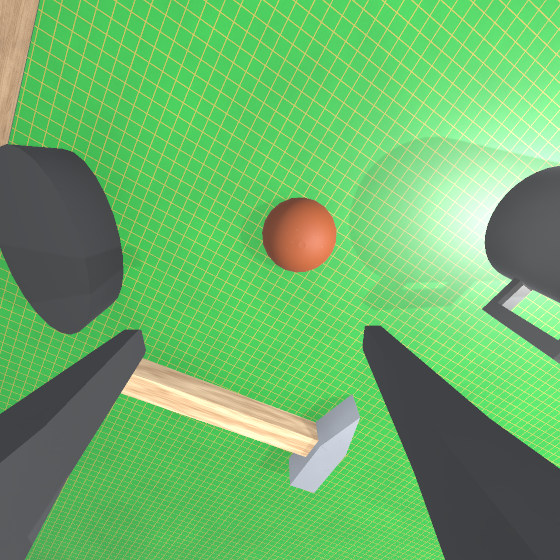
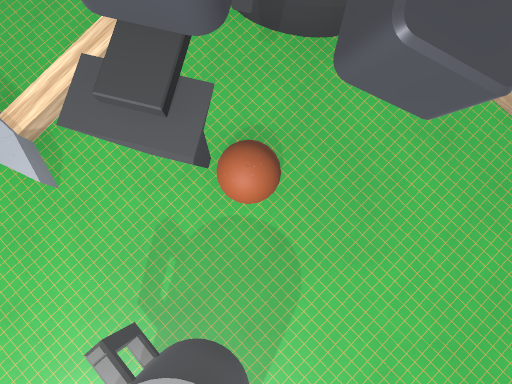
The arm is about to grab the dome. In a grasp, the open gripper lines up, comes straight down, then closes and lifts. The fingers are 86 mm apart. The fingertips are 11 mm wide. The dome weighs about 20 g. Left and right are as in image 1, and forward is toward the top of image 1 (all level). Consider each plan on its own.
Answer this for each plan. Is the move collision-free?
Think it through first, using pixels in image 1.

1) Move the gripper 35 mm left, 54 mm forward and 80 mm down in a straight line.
Path of the gripper's tip: (253, 338) to (200, 182)
Height above the table: 97 mm to 16 mm
Nothing is in the way.
Answer: Yes.

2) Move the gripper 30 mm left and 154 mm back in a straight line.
Path of the gripper's tip: (253, 338) to (211, 558)
Height above the table: 97 mm to 97 mm
Nothing is in the way.
Answer: Yes.
